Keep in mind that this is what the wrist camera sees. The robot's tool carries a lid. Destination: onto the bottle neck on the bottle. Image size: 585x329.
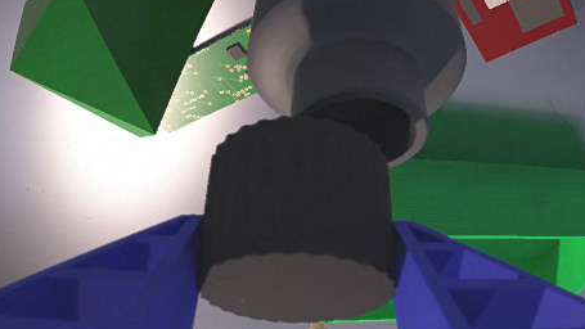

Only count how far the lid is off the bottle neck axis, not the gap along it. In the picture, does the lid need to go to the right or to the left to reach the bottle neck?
It needs to go to the right.
